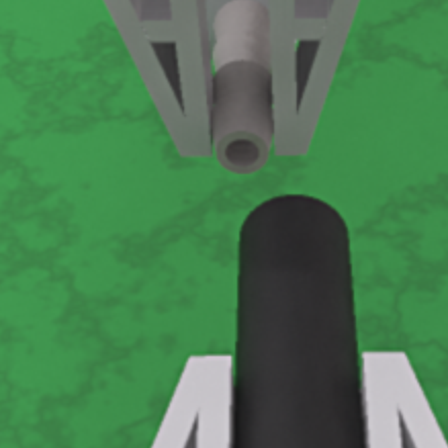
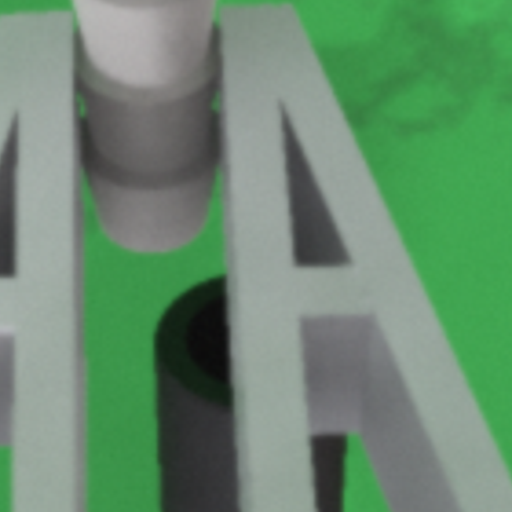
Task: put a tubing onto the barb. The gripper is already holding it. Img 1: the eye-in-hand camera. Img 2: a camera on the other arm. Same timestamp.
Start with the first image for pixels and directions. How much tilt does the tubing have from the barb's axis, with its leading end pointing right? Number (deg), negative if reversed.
0
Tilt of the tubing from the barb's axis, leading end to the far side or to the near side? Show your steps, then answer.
If it were straight, the tubing would be seen about 42° from end-on
It's seen about 36° from end-on
Its back end leans 42 - 36 = 6° to the near side, so its leading end points to the far side
Answer: Far side
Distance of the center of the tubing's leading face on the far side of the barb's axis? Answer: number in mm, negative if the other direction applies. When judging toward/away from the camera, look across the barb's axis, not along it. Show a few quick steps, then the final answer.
The first image: leading end at [294, 239], barb at [242, 153]
The second image: leading end at [253, 338], barb at [152, 210]
Let g be the gap along the axis, d the offset away from the first image's camera, and s the offset to the right in the first image
s ≈ 6.0 mm
In the first image it looks 9.3 mm out along the axis: 0.62 g + 0.79 d - 0.03 s = 9.3
In the second image it looks 8.2 mm out along the axis: 0.66 g - 0.75 d - 0.03 s = 8.2
Solving: g = 13.9 mm, d = 1.1 mm
Answer: 1.1
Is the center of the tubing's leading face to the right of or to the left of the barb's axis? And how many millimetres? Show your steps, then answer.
Leading end at [294, 239], barb at [242, 153]
Gap along the axis ≈ 13.9 mm
Pushed straight on, it lands at [292, 160]
Its miss has a component of 50.2 px right
Scale that way ≈ 8.32 px/mm
Offset = 50.2 / 8.32 = 6.0 mm
Answer: 6.0 mm right
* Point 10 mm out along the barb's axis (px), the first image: [241, 208]
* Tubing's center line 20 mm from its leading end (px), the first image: [297, 358]
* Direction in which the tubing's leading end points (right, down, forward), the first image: [-0.03, -0.73, 0.68]
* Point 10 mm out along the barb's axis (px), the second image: [156, 318]
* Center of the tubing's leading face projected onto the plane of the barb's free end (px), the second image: [256, 190]
